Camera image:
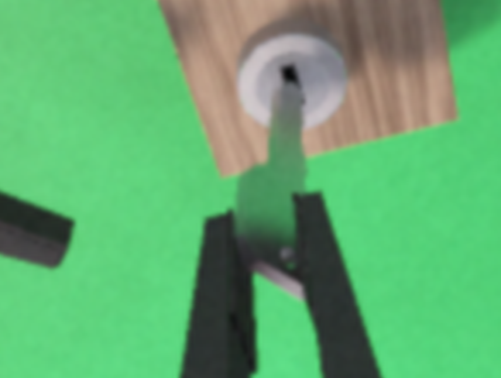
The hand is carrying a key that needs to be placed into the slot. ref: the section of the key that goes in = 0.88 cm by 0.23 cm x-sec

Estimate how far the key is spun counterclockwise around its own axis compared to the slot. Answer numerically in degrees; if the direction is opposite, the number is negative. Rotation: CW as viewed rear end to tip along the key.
31
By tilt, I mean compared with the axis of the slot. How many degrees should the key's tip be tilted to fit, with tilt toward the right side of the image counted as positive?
-8°
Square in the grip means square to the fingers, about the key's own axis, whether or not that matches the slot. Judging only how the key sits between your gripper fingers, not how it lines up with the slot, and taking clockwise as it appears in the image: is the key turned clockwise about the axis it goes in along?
No
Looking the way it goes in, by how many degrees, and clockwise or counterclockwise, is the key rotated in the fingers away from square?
It's rotated 32° counterclockwise away from square.
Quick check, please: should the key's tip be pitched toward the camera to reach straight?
No
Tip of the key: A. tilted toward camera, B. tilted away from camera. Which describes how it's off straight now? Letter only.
A
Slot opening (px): (292, 85)
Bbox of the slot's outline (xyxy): [279, 62, 305, 108]
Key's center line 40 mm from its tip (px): (282, 255)
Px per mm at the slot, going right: 5.1
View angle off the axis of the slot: 30 degrees
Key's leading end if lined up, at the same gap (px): (292, 87)
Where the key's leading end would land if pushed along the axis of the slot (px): (293, 87)
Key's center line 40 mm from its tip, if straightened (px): (310, 212)
